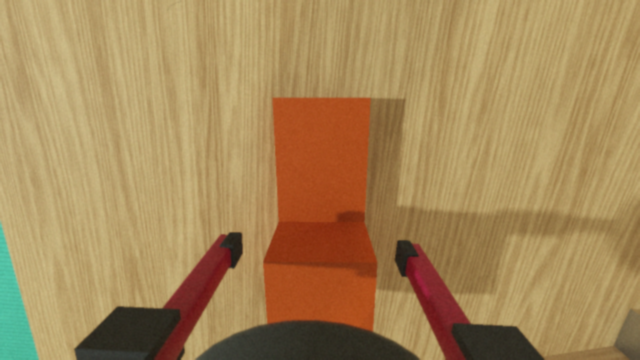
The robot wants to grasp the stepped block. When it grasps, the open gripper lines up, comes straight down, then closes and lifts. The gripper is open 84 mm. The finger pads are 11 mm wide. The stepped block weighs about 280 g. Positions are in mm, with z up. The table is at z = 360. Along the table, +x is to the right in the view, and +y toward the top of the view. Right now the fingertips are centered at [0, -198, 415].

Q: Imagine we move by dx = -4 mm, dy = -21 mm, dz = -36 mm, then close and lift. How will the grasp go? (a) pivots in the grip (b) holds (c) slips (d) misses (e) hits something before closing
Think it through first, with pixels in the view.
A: Open fingertips: [255, 244] and [375, 250]
Their height above the table: 19 mm
Way in: clear.
The fingers overlap it by 45 mm from their tips.
Width at the pads: 60 mm
Once gripped, the pads press on it head-on.
Weight: about 280 g
Center of mass: [321, 245], 5 mm horizontally from the middle of where it's gripped
The pads can hold that.
Answer: b

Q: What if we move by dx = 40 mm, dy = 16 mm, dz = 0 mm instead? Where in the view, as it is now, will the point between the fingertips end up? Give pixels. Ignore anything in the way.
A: [395, 220]

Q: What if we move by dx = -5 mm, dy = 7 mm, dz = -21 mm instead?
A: [310, 220]

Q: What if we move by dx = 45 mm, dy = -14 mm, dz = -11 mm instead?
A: [393, 259]

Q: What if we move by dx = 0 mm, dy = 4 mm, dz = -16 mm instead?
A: [319, 228]
